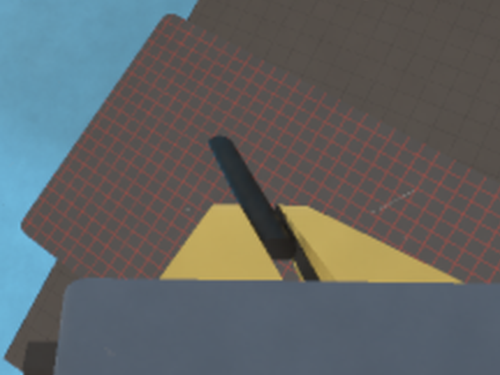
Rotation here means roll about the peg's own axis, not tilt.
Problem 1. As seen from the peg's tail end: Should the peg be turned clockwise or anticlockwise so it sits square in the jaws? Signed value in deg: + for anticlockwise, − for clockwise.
18
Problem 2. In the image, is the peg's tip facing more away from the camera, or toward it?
Away
